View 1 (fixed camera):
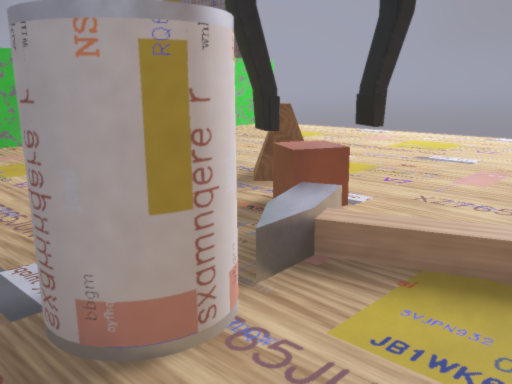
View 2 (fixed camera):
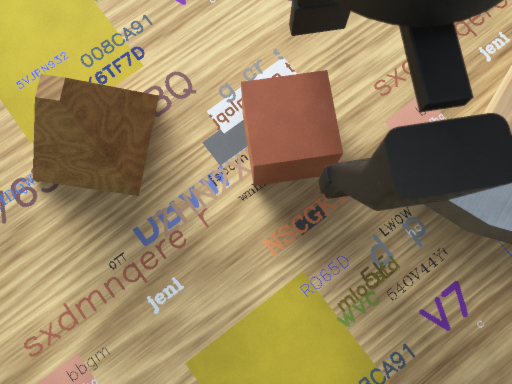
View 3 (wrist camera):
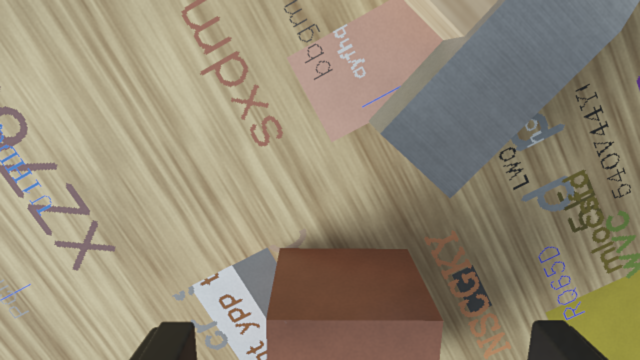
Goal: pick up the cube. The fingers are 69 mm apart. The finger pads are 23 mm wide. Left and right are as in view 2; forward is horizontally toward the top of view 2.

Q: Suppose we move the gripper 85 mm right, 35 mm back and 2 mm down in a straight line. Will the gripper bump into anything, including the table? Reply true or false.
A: false
